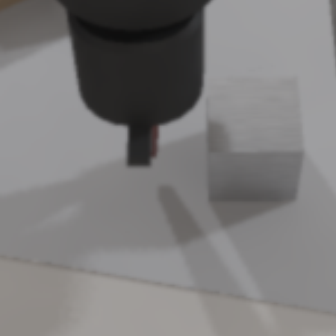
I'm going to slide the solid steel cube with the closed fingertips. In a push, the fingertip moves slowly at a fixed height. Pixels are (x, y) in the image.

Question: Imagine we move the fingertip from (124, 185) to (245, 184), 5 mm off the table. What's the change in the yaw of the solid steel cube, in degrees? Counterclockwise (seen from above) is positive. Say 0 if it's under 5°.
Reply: 19
